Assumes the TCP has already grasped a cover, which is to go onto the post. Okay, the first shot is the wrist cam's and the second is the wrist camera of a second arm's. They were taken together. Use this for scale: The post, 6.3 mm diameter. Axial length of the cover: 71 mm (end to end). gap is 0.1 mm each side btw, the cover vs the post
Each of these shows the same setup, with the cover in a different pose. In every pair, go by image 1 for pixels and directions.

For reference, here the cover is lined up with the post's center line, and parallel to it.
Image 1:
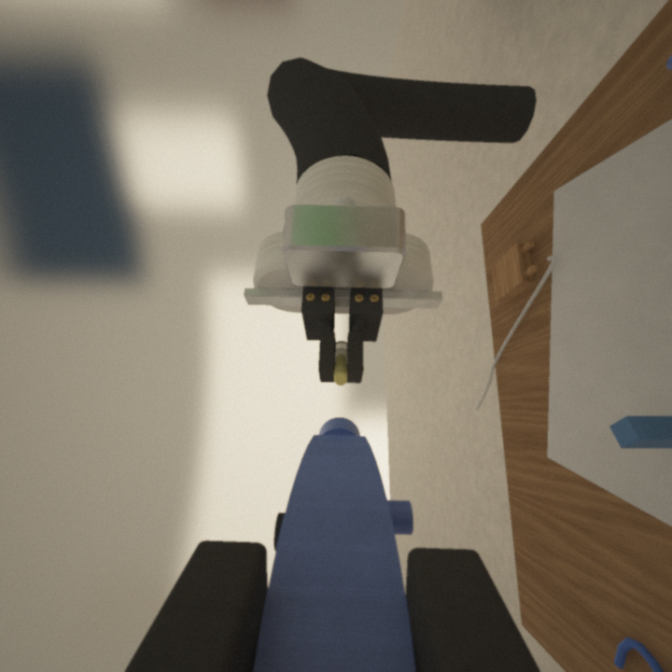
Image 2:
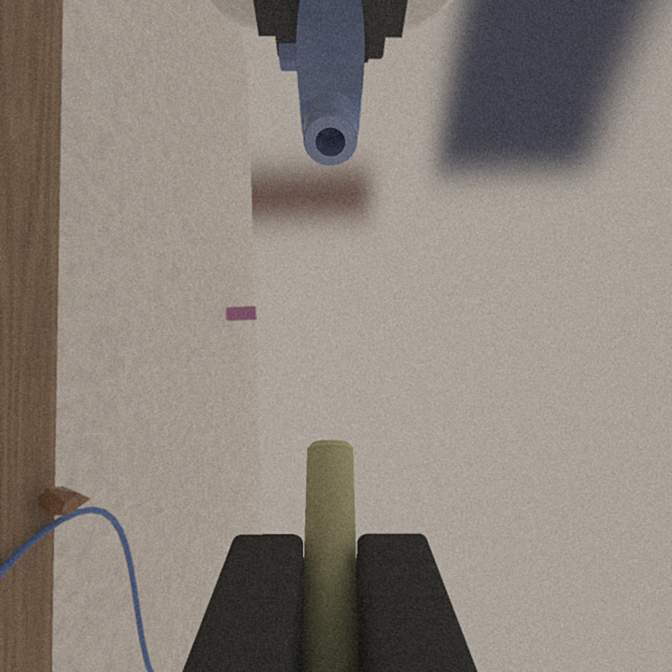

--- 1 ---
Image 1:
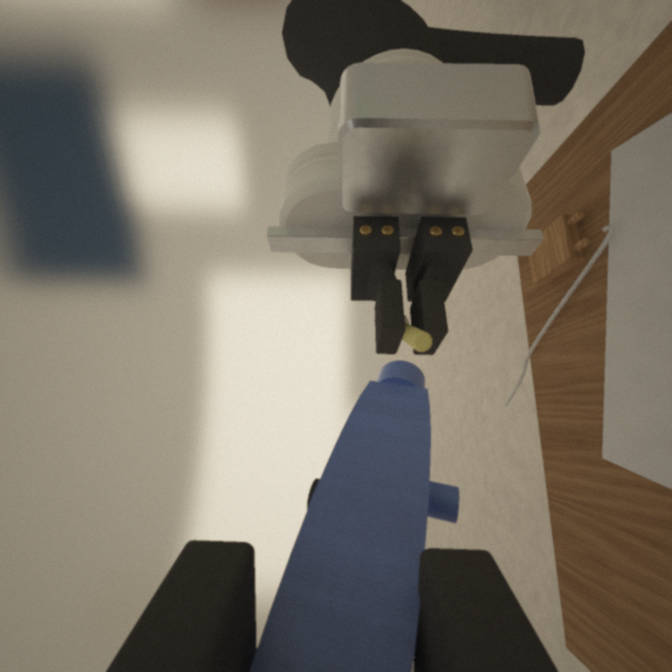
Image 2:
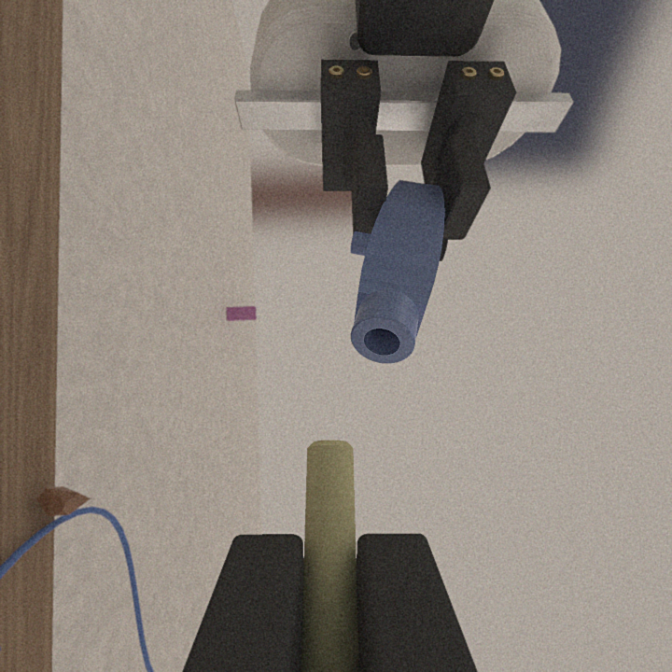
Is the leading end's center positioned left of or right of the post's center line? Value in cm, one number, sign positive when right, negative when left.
-0.94
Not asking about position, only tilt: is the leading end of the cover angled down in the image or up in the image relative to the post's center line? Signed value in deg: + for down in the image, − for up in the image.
-19
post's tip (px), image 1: (422, 342)
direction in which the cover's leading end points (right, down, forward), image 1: [0.30, -0.46, 0.84]

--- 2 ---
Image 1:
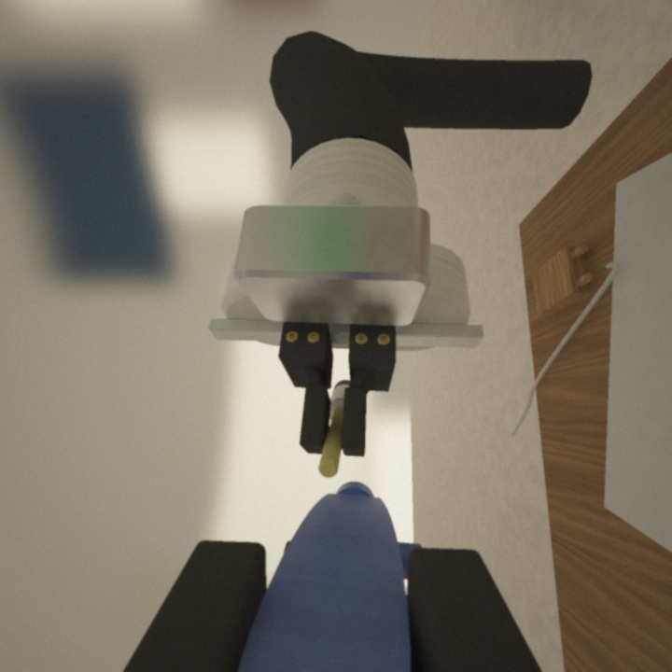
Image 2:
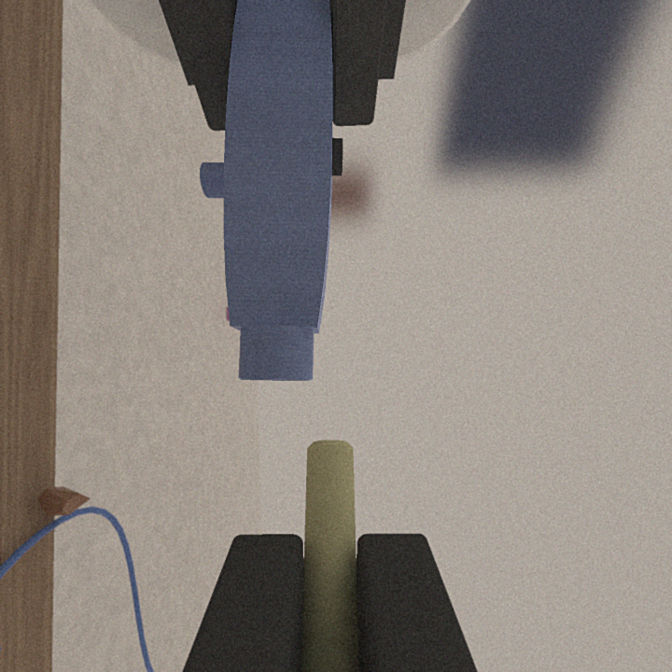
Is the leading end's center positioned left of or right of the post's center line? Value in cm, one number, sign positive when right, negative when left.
+0.90
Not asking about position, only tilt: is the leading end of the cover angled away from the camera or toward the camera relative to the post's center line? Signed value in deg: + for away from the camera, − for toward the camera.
+19
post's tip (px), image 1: (327, 469)
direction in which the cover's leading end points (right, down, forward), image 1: [0.10, 0.20, 0.97]

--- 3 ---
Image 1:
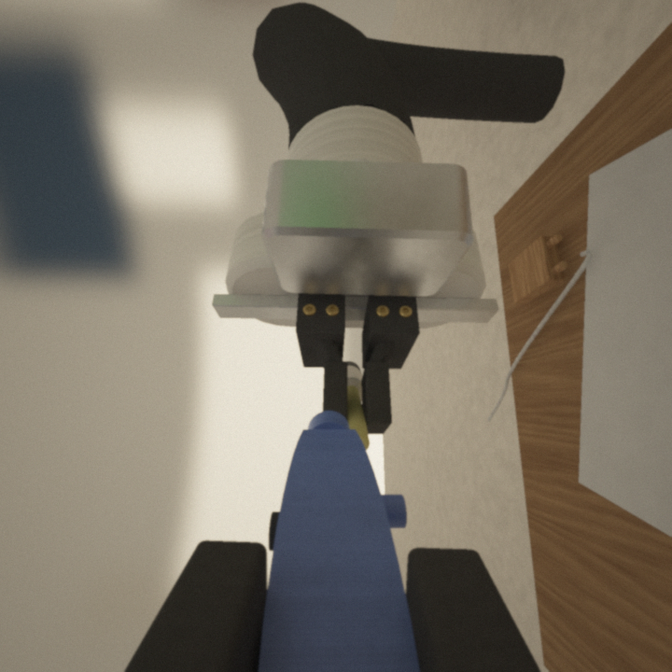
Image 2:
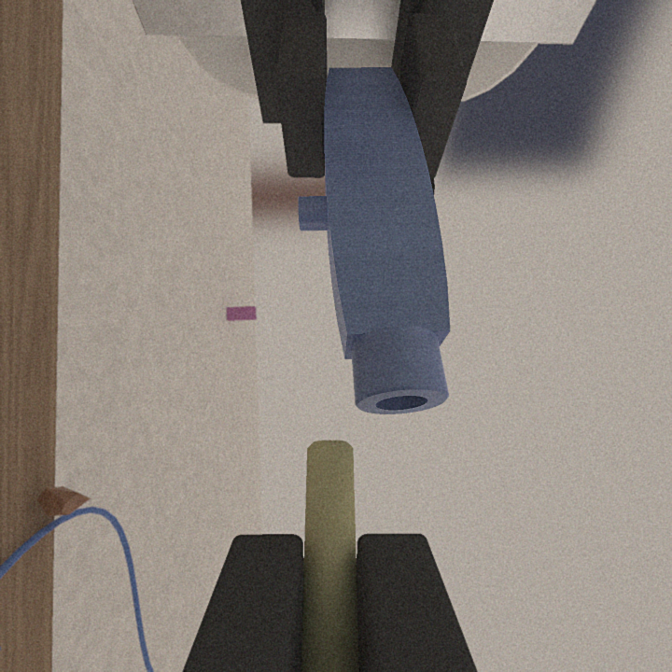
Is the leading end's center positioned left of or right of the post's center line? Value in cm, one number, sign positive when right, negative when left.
-0.85
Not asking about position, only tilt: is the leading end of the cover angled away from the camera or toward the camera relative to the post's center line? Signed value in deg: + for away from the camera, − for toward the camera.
-2
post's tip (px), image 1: (359, 444)
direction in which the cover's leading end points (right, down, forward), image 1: [-0.03, -0.18, 0.98]
